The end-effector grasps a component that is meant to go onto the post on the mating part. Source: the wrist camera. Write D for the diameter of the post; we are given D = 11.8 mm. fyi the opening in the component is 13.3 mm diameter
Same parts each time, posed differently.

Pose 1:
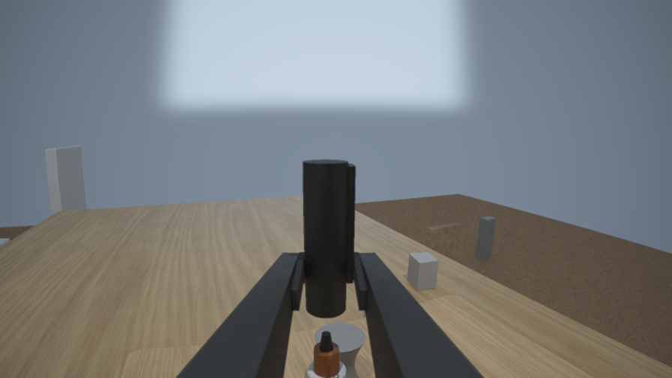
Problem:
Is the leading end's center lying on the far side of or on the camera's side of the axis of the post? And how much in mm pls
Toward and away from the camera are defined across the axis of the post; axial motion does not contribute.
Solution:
0.0 mm

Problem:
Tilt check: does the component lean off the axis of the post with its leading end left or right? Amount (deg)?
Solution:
0°

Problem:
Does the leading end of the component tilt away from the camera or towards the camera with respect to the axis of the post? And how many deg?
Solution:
0°

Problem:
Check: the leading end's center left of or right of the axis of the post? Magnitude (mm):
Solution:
0.0 mm
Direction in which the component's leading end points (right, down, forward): [-0.01, 0.98, 0.17]
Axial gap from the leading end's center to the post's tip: 12.3 mm

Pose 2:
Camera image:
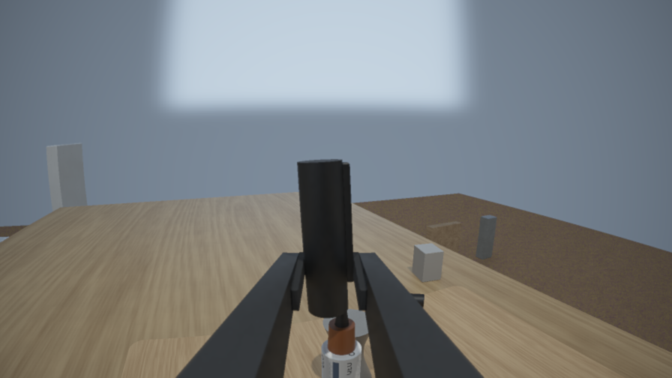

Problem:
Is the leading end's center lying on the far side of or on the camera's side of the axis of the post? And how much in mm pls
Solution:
Camera's side, 1.8 mm

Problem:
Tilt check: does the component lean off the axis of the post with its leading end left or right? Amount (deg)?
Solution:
Right, 3°

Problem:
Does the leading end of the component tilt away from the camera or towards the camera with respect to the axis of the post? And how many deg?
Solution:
Towards, 2°

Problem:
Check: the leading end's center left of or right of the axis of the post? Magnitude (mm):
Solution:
Left, 5.4 mm
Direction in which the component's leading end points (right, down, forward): [0.05, 0.99, 0.15]
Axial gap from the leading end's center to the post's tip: 0.6 mm

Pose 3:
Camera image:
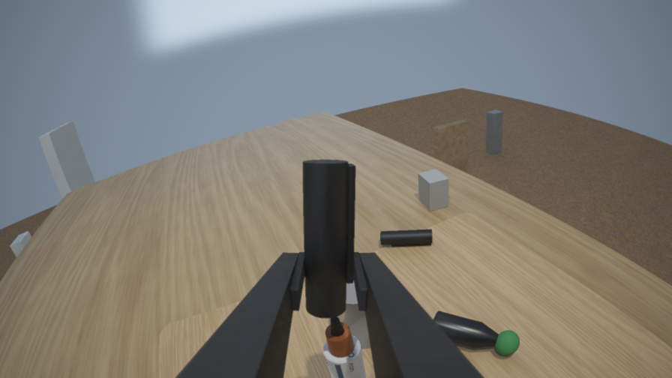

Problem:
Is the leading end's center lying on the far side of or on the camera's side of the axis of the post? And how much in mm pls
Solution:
Far side, 0.7 mm

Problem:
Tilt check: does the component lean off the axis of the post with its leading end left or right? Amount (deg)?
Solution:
Left, 12°

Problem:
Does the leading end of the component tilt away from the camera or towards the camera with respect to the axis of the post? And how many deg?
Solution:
Towards, 15°

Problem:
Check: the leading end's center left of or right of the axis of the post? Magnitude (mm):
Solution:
Left, 2.2 mm
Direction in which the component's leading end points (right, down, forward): [-0.01, 0.98, 0.17]
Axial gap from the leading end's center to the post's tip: 7.1 mm

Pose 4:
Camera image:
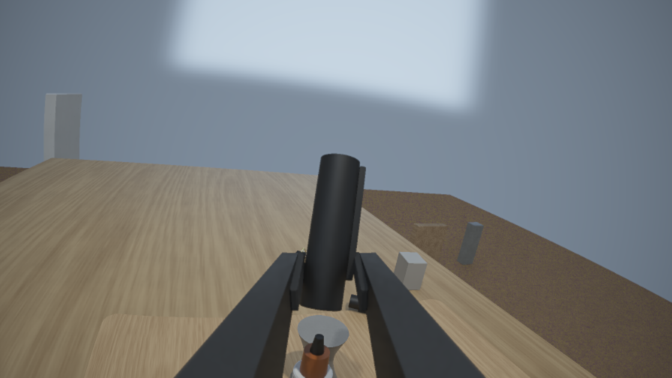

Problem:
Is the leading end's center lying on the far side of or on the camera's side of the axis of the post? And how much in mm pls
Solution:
Camera's side, 1.4 mm

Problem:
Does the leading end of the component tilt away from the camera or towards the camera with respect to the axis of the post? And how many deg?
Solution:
Towards, 28°

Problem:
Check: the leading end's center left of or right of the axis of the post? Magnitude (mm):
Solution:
Left, 1.6 mm
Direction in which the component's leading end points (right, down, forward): [-0.13, 0.96, -0.25]
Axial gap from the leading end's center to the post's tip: 14.9 mm
